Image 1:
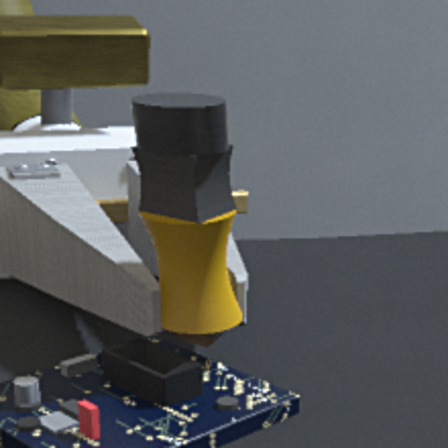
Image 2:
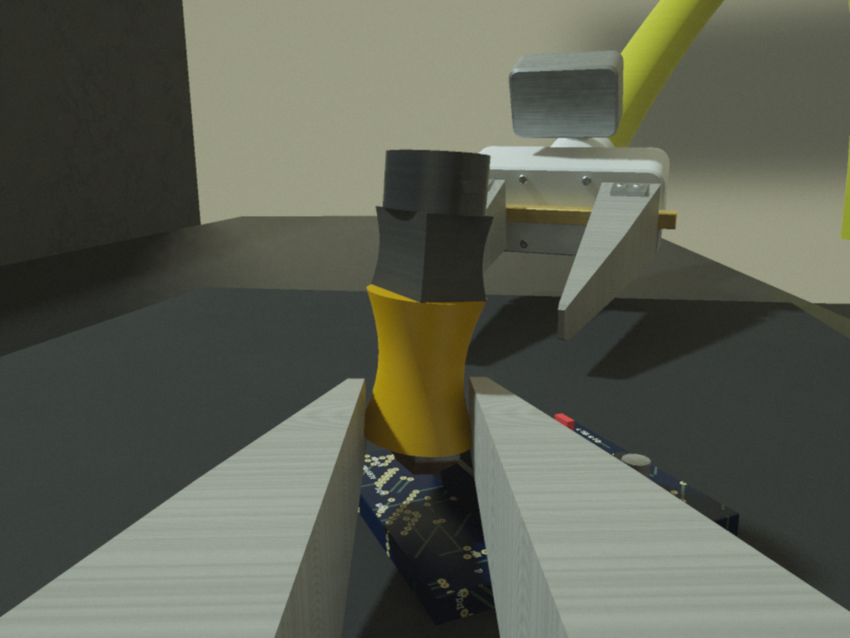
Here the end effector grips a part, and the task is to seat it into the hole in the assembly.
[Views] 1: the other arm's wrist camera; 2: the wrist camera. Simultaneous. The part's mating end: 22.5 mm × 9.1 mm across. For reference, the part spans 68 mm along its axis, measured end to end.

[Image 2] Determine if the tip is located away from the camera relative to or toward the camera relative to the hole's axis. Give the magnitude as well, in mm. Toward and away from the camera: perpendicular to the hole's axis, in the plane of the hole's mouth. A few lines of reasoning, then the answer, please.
Image 2: tip at (413, 466), hole at (485, 456)
Image 1: tip at (199, 341), hole at (150, 356)
Let g be the gap along the axis, d the offset away from image 2's camera, and s the offset to the right in image 2
s ≈ -16.3 mm
In image 2 it looks -2.5 mm out along the axis: 0.91 g + 0.41 d + 0.02 s = -2.5
In image 1 it looks 4.3 mm out along the axis: 0.93 g - 0.36 d - 0.08 s = 4.3
Solving: g = 0.6 mm, d = -6.7 mm
Answer: 6.7 mm toward

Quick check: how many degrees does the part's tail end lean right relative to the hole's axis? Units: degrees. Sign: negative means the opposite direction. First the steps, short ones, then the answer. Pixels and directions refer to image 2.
Tip at (413, 466)
50 mm back along its center line: (429, 242)
If it were straight, that would be at (410, 243)
The difference has a component of 19.1 px right
At about 4.77 px/mm, that's 19.1 / 4.77 = 4.0 mm
Its tail end leans asin(4.0 / 50) = 5° that way, so its tip points left
Answer: 5

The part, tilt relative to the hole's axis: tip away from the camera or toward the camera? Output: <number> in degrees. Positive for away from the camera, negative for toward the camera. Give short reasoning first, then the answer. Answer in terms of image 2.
If it were straight, the part would be seen about 65° from end-on
It's seen about 67° from end-on
Its tail end leans 67 - 65 = 2° away from the camera, so its tip points toward the camera
Answer: -2

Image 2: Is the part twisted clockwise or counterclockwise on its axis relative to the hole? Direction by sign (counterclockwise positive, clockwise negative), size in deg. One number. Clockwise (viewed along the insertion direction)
5
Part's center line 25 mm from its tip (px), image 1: (191, 260)
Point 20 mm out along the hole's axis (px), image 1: (148, 289)
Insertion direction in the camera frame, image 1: [-0.02, 0.89, 0.46]
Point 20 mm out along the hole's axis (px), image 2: (485, 374)
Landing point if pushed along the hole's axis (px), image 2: (413, 468)
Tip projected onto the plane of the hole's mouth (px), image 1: (199, 343)

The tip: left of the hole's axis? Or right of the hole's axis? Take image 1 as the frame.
Right
